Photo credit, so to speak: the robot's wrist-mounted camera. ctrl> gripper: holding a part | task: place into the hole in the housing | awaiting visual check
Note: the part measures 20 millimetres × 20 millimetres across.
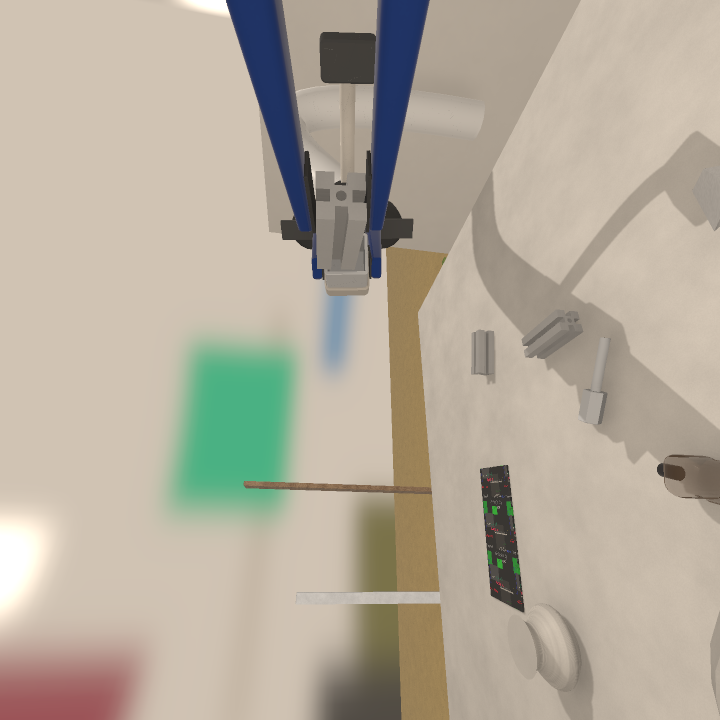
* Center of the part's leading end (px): [335, 251]
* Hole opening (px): [346, 253]
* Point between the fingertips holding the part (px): [340, 221]
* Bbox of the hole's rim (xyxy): [327, 235, 365, 271]
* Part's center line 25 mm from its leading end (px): [337, 229]
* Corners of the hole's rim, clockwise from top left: [327, 236], [364, 235], [365, 271], [327, 271]
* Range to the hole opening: 20.8 cm
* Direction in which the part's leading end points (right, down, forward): [-0.10, 0.12, 0.99]
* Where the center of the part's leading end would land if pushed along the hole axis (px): [335, 253]
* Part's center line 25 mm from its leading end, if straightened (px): [333, 228]

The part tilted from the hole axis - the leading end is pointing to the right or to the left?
Left

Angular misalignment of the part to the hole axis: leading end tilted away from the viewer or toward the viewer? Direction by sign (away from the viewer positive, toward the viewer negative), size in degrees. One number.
+2

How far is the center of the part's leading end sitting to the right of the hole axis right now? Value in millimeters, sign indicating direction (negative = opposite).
-5.5

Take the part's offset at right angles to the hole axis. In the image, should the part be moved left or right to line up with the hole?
Right
